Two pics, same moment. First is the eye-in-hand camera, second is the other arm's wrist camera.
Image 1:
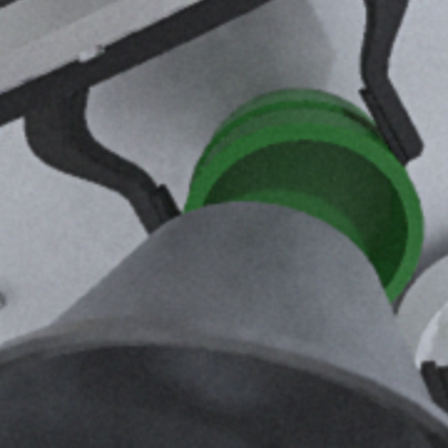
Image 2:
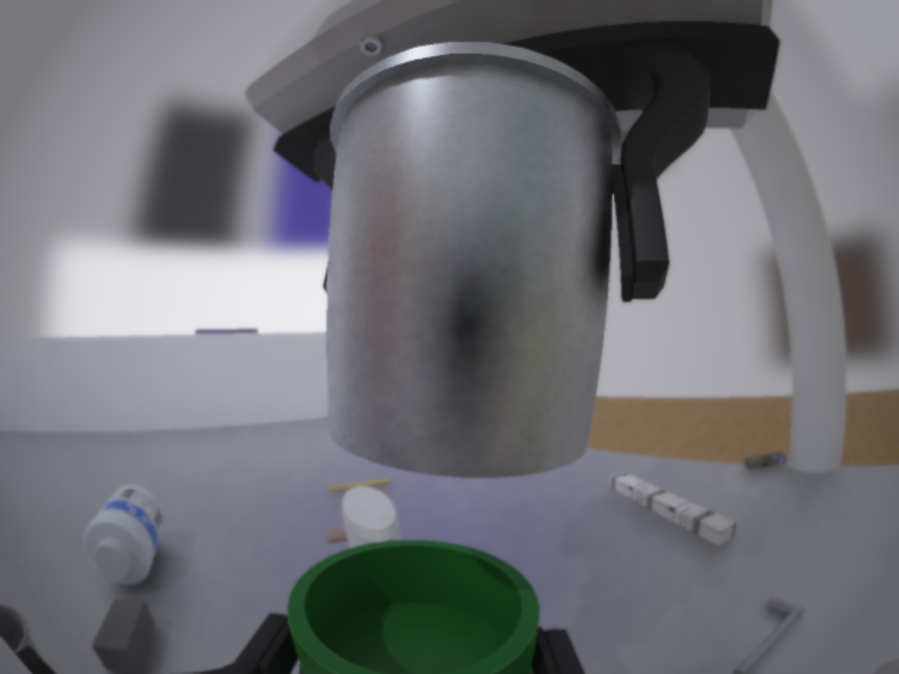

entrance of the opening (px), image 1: [303, 237]
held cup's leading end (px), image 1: [250, 320]
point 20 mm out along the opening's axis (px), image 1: [306, 279]
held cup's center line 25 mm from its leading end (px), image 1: [227, 421]
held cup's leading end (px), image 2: [458, 432]
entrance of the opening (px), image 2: [412, 597]
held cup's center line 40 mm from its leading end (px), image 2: [474, 170]
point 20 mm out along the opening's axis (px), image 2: [409, 504]
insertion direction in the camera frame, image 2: [-0.02, 1.00, -0.04]
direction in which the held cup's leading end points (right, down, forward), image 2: [-0.06, 1.00, -0.03]
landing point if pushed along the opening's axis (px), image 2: [454, 607]
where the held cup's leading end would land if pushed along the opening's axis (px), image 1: [259, 242]

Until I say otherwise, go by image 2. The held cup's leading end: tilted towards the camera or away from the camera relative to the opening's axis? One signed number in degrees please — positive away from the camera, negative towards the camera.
0.9

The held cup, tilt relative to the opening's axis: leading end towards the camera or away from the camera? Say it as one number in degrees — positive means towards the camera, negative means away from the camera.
-0.9

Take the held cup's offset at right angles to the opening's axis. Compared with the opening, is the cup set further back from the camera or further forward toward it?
Further forward

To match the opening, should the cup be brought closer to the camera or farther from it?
Farther

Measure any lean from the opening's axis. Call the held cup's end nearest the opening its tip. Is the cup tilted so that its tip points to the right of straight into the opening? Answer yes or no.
no

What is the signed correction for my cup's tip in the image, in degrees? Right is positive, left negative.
2.6°

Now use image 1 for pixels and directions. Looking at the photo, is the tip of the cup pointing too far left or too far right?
It's pointing too far right.

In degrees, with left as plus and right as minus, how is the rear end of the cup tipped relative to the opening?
+2.7°
